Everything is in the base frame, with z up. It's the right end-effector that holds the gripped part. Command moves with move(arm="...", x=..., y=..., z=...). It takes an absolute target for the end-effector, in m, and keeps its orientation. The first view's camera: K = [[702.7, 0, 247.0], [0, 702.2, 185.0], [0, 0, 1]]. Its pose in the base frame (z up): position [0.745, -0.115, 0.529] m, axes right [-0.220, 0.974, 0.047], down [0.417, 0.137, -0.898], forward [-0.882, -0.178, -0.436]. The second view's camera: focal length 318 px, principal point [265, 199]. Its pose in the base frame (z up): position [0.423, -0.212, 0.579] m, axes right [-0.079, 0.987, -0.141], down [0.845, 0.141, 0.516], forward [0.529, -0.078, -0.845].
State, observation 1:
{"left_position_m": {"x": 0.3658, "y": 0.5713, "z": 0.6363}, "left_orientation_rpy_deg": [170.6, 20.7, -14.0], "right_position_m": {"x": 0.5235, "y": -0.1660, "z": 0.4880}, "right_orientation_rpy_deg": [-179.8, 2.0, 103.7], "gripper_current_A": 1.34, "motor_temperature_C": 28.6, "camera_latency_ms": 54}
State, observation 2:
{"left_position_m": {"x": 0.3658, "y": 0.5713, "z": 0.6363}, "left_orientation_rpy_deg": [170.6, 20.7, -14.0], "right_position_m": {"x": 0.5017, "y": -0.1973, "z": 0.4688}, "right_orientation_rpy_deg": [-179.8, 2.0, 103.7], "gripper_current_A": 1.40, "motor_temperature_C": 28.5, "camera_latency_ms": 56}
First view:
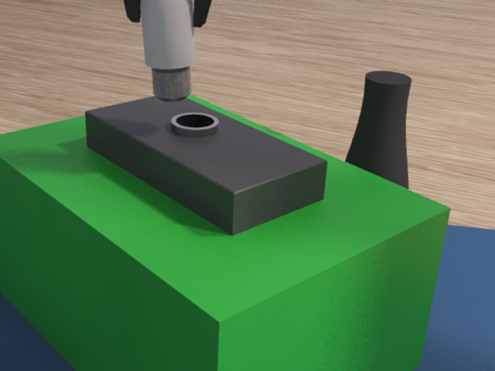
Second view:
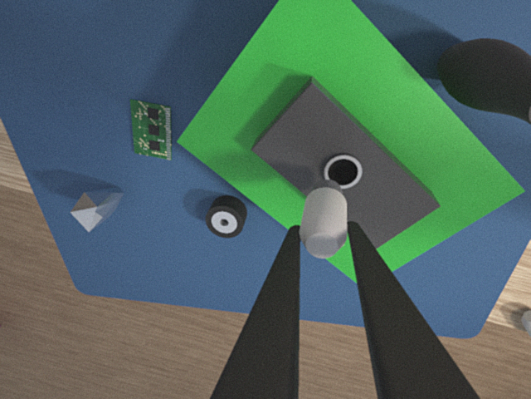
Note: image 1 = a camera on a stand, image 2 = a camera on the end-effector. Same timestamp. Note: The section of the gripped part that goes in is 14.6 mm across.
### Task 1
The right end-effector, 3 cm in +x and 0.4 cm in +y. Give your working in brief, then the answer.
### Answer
Now at {"x": 0.5017, "y": -0.1973, "z": 0.4688}
Move by {"x": 0.0300, "y": 0.0040, "z": 0.0000}
x: 0.5017 + 0.0300 = 0.5317
y: -0.1973 + 0.0040 = -0.1933
z: 0.4688 + 0.0000 = 0.4688
=> move(arm="right", x=0.5317, y=-0.1933, z=0.4688)
